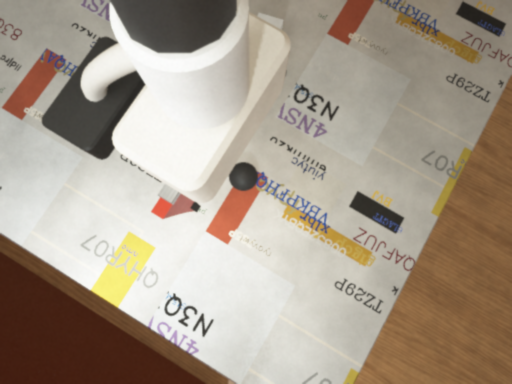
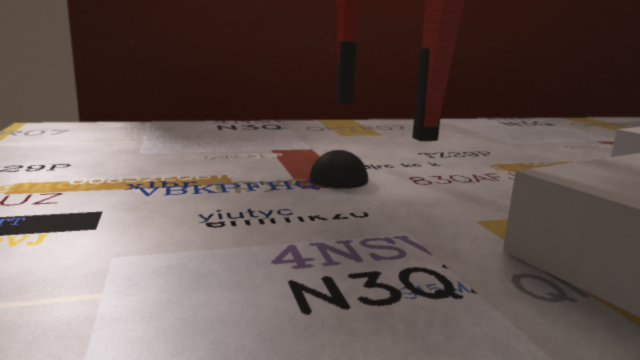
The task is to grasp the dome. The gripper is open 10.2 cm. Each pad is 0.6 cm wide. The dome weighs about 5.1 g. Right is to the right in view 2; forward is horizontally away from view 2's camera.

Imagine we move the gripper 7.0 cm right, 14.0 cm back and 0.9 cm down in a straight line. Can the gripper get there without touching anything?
No.
